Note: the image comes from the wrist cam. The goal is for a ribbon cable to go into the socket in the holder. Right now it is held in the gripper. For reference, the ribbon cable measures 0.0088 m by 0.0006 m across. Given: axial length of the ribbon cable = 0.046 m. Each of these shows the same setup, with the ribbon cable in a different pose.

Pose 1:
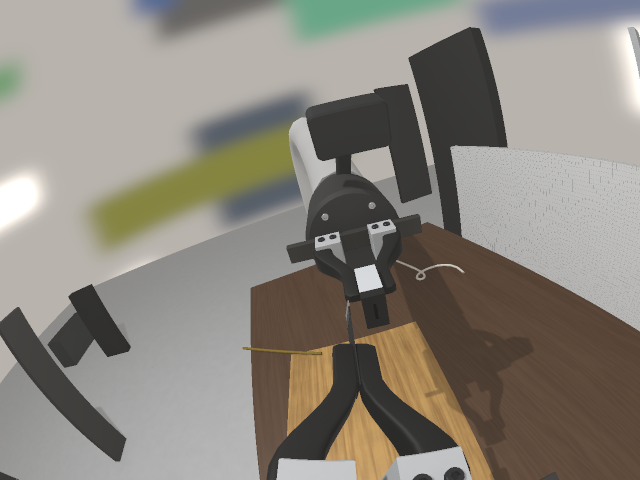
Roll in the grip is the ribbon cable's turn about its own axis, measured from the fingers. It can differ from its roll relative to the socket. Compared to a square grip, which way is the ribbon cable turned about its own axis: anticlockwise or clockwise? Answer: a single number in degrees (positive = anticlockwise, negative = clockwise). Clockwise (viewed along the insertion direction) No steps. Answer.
0
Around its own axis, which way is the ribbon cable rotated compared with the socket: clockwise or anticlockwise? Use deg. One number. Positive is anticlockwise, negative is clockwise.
-17
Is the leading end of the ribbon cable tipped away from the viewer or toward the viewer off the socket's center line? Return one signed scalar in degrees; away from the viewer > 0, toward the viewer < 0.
0
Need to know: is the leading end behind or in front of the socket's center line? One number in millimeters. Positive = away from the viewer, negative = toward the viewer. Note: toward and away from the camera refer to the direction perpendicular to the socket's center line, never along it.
-6.5
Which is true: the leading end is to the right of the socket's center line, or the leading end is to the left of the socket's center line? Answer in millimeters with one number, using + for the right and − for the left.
-12.6
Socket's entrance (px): (376, 312)
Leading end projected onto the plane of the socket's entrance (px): (347, 307)
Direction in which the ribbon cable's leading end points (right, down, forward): [0.00, -0.40, 0.91]

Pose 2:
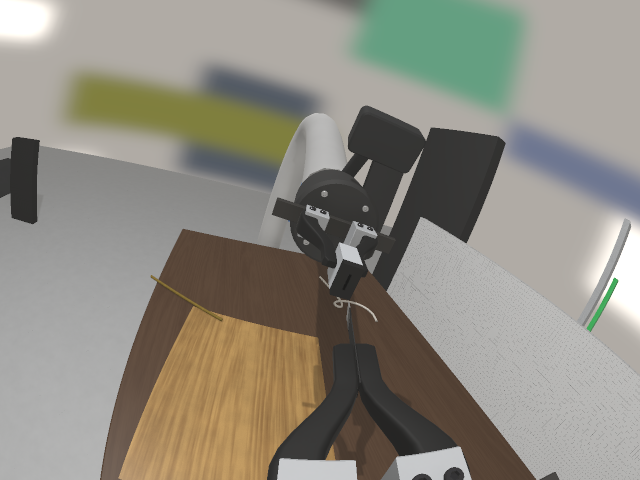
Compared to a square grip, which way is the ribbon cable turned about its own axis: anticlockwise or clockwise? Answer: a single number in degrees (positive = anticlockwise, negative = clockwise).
0
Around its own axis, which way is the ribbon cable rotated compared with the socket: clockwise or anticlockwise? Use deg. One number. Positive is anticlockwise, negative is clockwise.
+17
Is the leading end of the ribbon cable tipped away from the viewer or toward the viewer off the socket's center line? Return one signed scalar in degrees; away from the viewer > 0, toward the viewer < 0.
+1
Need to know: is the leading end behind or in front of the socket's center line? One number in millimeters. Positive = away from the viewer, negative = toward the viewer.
+2.9
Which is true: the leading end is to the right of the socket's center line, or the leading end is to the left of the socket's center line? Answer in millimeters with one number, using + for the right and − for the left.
-2.1
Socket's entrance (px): (346, 282)
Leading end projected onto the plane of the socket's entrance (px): (343, 288)
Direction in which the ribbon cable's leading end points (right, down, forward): [0.01, -0.37, 0.93]

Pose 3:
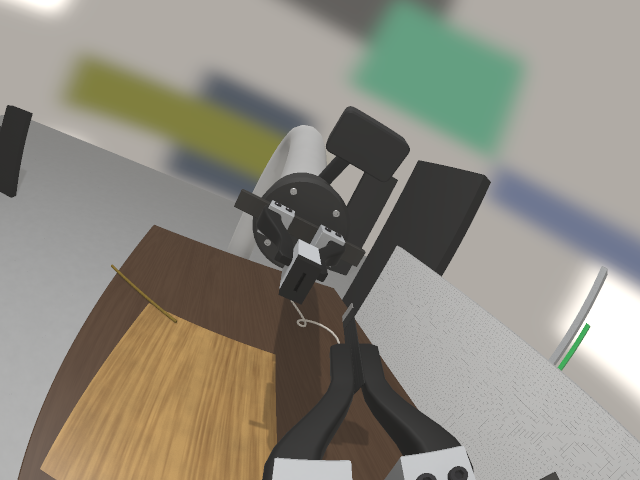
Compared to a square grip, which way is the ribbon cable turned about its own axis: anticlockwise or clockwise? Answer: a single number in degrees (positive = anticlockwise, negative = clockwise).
-24
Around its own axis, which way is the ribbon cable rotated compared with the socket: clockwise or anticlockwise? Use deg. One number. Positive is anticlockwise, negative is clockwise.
+2
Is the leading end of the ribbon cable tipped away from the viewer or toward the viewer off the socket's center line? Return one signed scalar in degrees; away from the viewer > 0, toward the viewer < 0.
-3
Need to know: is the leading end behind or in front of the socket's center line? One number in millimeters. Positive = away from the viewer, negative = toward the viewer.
+17.4
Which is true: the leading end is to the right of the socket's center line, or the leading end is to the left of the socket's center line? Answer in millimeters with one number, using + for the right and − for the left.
+18.7
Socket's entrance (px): (299, 282)
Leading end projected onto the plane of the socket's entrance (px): (347, 309)
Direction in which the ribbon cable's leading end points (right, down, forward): [0.01, -0.37, 0.93]

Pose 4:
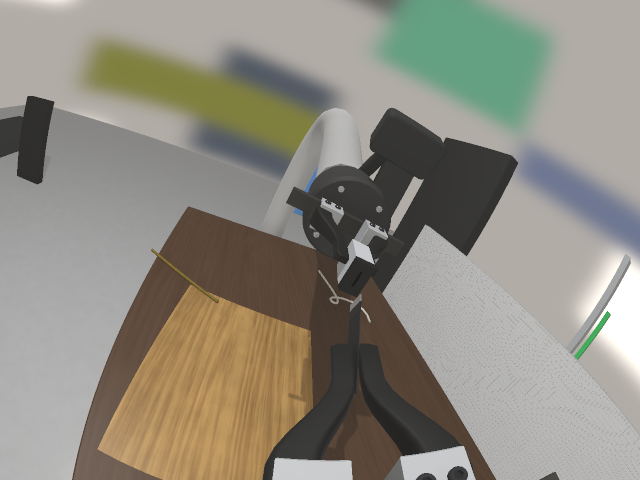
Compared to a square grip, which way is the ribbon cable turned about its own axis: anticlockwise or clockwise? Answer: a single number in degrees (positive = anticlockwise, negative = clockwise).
-24
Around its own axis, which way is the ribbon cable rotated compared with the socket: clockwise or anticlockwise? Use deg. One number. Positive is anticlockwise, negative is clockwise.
0
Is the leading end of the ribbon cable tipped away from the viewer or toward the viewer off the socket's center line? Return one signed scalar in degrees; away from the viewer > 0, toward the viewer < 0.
-10
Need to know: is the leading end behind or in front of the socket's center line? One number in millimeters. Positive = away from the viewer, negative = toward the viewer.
-2.6
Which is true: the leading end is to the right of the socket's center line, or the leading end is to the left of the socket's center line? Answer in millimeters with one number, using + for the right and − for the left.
-2.1
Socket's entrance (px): (356, 279)
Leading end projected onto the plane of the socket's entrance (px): (352, 276)
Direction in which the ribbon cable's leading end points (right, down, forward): [0.13, -0.57, 0.81]

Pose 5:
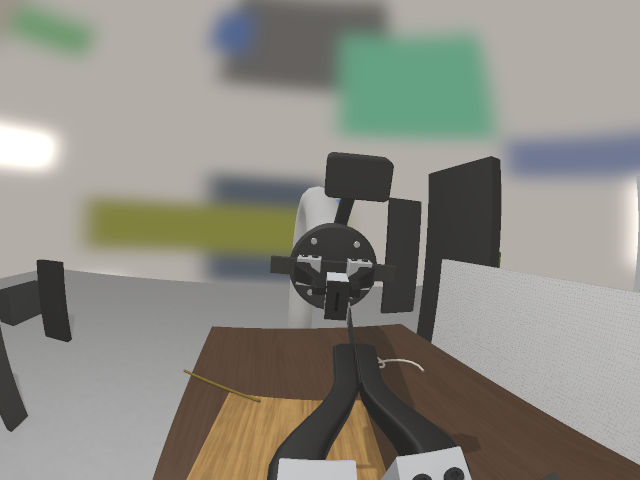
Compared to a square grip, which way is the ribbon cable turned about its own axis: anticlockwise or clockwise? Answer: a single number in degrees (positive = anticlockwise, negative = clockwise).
-1
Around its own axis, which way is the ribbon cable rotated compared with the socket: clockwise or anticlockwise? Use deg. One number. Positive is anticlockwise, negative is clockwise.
+1
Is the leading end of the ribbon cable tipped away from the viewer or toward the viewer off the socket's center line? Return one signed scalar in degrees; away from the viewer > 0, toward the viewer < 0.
-17
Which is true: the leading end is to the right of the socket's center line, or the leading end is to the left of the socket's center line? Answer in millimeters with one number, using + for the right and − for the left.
+4.6
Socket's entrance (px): (336, 302)
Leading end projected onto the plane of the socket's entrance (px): (346, 301)
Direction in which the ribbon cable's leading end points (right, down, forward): [0.01, -0.37, 0.93]

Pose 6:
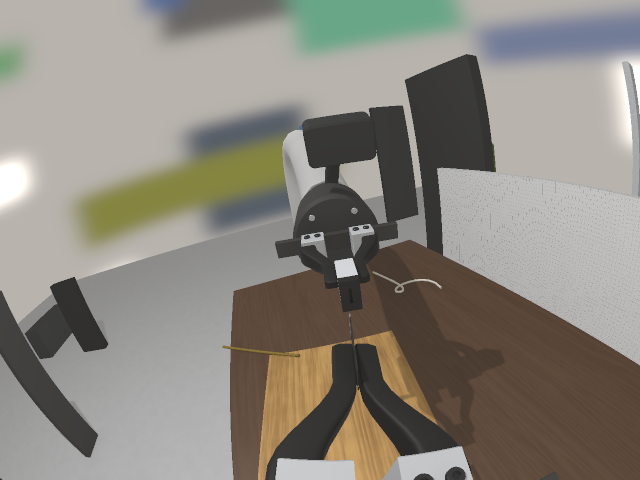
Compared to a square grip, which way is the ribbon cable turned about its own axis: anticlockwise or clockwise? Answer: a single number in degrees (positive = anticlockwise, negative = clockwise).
+8
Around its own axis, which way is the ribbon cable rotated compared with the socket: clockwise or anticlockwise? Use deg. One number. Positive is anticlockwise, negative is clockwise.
-4
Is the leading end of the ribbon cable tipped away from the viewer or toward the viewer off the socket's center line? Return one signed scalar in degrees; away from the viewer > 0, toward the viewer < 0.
+14
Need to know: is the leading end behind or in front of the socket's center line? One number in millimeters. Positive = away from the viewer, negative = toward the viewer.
-1.1
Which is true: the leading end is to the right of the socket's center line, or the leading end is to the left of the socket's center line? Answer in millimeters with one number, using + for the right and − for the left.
-3.1
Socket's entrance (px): (350, 296)
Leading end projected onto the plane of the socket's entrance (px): (344, 296)
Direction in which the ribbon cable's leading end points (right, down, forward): [0.05, -0.12, 0.99]

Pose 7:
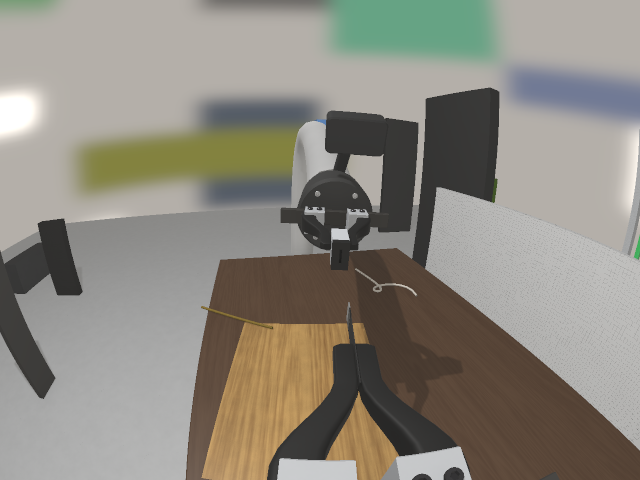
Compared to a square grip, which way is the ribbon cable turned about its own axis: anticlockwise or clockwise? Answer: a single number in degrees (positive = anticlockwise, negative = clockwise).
0
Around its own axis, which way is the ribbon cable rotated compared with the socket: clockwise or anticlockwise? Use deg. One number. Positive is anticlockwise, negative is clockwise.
0
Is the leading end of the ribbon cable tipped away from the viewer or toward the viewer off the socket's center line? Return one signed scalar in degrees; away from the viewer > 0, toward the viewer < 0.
0
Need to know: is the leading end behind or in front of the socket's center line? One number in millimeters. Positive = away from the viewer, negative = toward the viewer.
0.0
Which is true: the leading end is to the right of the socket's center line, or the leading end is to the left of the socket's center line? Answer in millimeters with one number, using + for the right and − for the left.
0.0
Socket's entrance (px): (340, 256)
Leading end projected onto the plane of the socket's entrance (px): (340, 256)
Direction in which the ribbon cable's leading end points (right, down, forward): [0.01, -0.37, 0.93]

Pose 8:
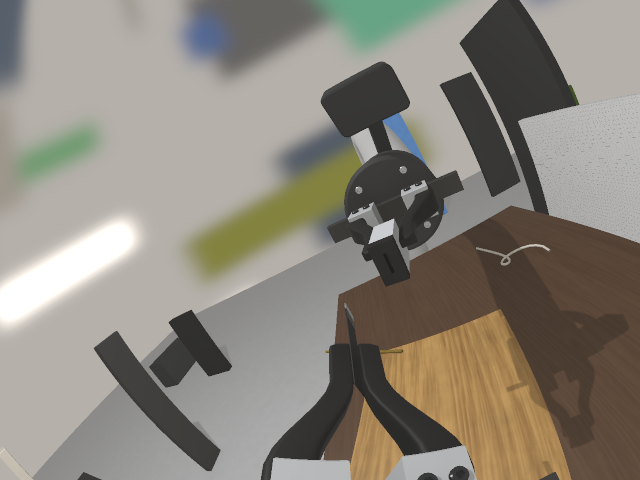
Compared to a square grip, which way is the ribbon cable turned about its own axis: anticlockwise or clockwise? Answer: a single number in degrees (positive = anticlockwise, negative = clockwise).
+30
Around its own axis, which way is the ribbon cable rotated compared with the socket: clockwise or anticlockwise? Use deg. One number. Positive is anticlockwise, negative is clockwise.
-2
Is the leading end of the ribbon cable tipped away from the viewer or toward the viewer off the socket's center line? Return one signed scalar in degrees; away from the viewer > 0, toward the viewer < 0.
+3
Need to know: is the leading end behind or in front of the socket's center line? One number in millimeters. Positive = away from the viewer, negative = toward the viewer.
+26.3
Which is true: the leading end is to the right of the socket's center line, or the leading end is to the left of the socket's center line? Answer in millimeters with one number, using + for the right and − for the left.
-12.2
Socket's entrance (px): (388, 264)
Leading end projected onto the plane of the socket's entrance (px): (349, 306)
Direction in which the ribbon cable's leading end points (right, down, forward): [0.01, -0.37, 0.93]
